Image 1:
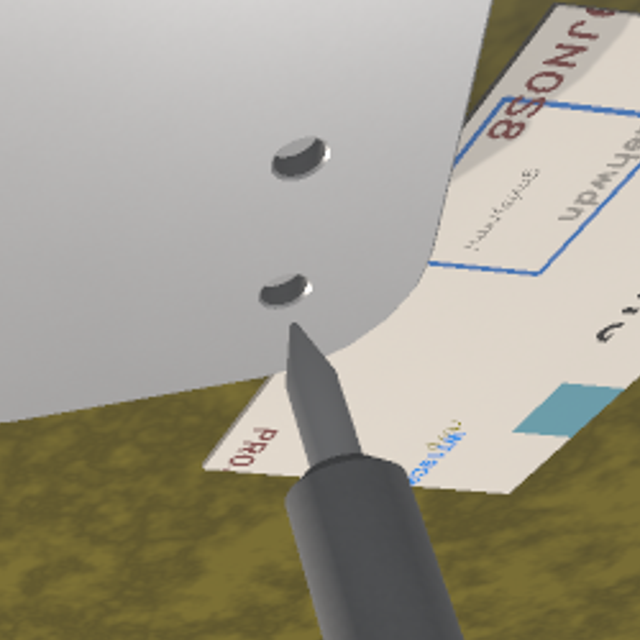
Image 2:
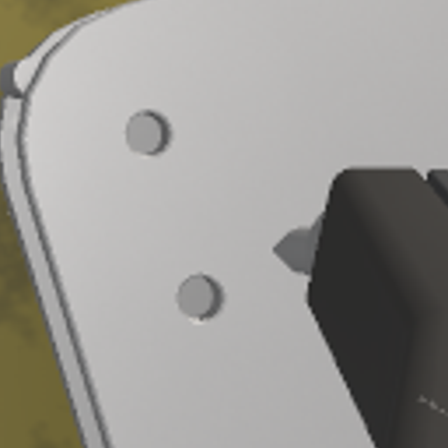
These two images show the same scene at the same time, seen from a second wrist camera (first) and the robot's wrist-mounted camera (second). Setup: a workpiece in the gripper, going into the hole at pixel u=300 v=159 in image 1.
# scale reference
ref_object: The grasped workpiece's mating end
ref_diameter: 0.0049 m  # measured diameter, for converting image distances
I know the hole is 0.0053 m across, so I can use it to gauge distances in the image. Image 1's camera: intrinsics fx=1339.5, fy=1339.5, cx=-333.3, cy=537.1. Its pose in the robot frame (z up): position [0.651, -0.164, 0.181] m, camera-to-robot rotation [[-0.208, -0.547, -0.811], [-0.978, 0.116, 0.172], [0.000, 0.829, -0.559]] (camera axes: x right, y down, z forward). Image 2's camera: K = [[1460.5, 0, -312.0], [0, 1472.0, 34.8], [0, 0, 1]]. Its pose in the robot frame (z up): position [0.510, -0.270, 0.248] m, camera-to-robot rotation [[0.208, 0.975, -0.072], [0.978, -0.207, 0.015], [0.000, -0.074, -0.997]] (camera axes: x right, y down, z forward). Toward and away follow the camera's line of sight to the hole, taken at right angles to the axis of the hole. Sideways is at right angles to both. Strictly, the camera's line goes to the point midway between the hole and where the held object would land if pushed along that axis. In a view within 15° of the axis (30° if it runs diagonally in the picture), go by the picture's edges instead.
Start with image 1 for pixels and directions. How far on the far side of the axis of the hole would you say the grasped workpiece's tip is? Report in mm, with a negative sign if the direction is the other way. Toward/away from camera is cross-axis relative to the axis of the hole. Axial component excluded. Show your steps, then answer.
Image 1: leading end at [293, 324], hole at [300, 159]
Image 2: leading end at [276, 249], hole at [201, 298]
Let g be the gap along the axis, d the offset away from image 1's camera, and s the offset to the right in image 1
s ≈ -6.1 mm
In image 1 it looks 15.7 mm out along the axis: 0.72 g + 0.69 d + 0.02 s = 15.7
In image 2 it looks 6.2 mm out along the axis: 0.34 g - 0.72 d - 0.6 s = 6.2
Solving: g = 17.5 mm, d = 4.7 mm
Final answer: 4.7
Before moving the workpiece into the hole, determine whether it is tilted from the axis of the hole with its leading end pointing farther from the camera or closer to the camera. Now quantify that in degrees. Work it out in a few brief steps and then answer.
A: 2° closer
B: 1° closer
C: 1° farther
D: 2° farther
If it were straight, the workpiece would be seen about 52° from end-on
It's seen about 54° from end-on
Its back end leans 54 - 52 = 2° farther from the camera, so its leading end points closer to the camera
Final answer: A
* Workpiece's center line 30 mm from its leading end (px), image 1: [370, 570]
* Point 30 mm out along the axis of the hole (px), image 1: [382, 368]
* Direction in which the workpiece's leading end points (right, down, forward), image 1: [0.00, -0.85, 0.52]
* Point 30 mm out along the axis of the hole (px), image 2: [302, 329]
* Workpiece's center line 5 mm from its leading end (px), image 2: [294, 250]
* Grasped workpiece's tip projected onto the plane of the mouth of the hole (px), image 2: [219, 239]
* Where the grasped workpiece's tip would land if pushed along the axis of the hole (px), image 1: [253, 210]
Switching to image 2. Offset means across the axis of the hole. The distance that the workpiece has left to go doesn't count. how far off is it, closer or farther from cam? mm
farther, 0.7 mm
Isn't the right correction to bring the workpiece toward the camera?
Yes
